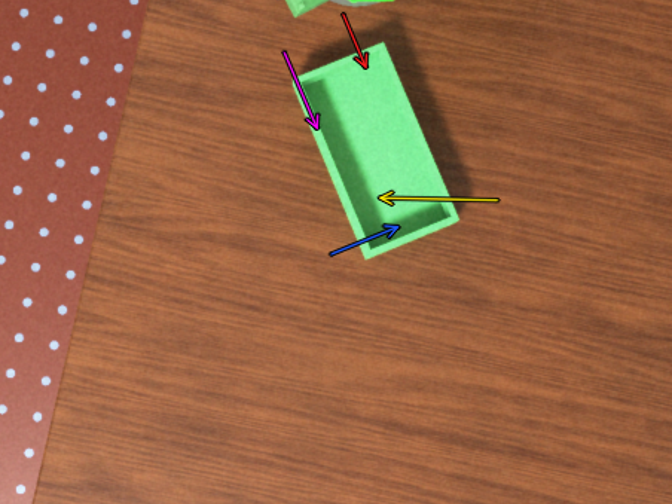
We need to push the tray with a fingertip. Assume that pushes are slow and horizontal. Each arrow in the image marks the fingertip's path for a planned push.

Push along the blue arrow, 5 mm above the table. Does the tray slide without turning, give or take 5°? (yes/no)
no
